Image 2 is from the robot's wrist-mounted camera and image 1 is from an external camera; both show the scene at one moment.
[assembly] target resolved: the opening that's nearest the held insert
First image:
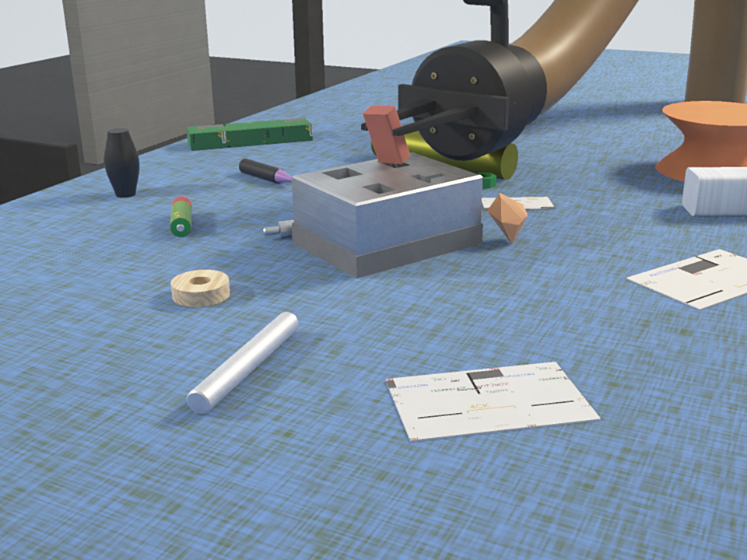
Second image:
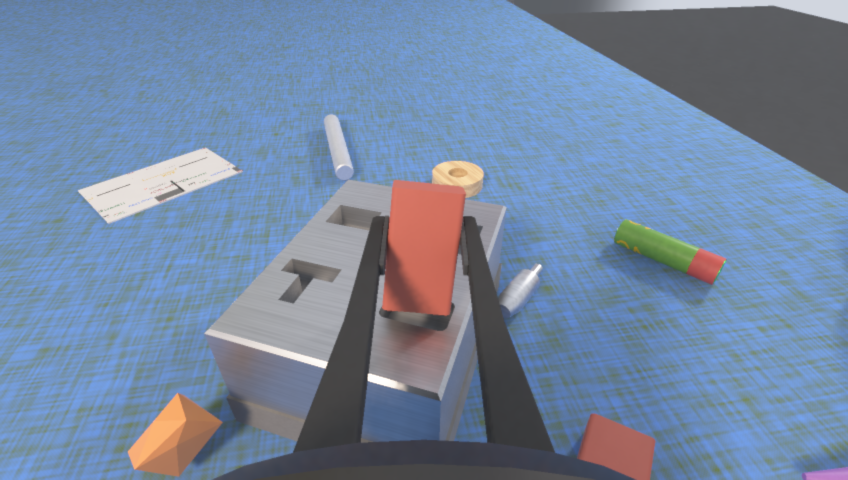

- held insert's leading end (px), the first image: (394, 158)
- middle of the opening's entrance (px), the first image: (393, 163)
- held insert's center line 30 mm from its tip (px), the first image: (381, 119)
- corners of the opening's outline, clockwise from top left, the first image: (375, 161), (391, 158), (411, 165), (395, 168)
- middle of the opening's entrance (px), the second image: (417, 309)
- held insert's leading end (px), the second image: (416, 304)
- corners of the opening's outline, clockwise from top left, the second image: (391, 288), (456, 302), (445, 332), (376, 315)
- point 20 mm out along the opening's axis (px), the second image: (416, 260)
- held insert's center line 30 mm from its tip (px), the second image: (426, 211)
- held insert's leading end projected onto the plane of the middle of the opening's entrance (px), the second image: (416, 311)
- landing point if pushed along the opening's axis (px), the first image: (394, 162)
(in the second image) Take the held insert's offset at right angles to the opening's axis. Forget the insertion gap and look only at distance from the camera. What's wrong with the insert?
Too close to the camera.
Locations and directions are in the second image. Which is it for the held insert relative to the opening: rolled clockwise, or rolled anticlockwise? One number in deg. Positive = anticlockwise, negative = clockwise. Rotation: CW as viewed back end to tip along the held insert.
+18
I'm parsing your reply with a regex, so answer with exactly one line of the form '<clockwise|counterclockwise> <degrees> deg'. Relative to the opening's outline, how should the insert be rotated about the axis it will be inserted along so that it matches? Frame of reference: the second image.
clockwise 18 deg
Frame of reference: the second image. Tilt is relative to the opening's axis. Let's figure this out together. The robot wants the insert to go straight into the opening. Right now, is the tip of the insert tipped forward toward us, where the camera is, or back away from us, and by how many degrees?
Forward toward us, 19 degrees.
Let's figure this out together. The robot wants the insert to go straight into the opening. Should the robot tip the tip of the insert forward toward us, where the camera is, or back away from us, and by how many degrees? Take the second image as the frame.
Back away from us, 19 degrees.
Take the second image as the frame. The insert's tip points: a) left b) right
a
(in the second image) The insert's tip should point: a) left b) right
b
